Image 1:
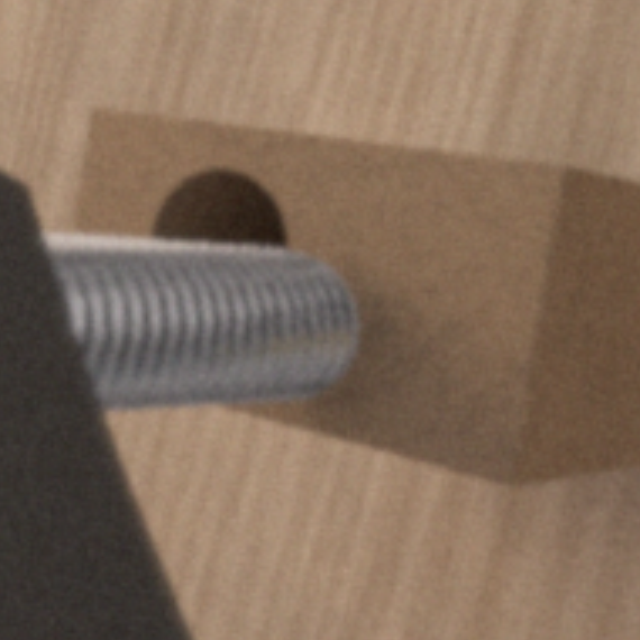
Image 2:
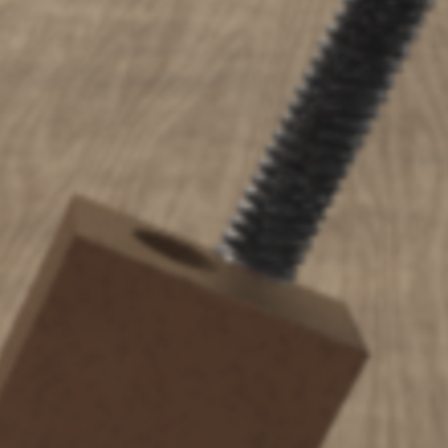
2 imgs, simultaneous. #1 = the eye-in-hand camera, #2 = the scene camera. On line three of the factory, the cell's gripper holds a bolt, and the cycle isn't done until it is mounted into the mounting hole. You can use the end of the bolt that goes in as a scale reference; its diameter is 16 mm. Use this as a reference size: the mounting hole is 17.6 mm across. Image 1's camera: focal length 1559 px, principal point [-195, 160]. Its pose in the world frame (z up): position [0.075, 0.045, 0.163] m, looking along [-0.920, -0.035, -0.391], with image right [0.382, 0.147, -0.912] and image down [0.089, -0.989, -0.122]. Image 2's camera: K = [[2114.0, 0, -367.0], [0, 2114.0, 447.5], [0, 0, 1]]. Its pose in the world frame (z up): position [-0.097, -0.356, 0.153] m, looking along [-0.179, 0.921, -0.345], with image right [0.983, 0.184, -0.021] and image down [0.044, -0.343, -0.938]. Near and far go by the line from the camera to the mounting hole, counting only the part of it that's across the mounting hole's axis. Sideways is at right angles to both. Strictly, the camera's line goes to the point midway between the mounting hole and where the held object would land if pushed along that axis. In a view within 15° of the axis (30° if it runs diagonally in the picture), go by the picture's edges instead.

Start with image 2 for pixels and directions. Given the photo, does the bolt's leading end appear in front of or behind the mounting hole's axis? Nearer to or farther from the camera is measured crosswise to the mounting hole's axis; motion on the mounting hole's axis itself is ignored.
In front
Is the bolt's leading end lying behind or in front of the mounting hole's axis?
In front
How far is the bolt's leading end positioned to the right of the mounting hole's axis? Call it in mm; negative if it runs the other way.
+13.7
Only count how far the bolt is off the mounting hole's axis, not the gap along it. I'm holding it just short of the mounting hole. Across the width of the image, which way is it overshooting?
To the right.
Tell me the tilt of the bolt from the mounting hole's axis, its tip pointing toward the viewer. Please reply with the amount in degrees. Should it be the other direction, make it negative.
0
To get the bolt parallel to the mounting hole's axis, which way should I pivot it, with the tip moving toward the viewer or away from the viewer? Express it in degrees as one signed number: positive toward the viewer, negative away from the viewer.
0
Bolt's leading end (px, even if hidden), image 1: [293, 324]
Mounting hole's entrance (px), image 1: [216, 245]
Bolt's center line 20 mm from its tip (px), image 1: [192, 324]
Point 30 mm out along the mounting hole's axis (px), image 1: [60, 232]
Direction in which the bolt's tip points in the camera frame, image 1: [0.71, 0.07, 0.70]
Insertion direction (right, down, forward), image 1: [0.71, 0.08, 0.70]
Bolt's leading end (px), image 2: [252, 267]
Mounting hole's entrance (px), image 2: [176, 250]
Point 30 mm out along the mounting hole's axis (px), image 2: [249, 101]
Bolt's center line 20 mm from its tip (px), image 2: [303, 167]
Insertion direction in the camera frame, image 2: [-0.34, 0.86, 0.39]
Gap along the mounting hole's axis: 3.9 mm
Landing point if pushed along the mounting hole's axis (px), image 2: [243, 286]
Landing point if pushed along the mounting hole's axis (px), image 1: [310, 324]
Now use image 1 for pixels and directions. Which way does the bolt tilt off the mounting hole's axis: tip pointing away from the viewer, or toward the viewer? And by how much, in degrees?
0°
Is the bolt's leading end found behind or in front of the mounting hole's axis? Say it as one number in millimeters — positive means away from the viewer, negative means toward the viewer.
-11.7
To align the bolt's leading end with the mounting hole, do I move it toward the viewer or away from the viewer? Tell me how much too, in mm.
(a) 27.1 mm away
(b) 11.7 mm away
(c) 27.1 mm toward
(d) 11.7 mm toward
b
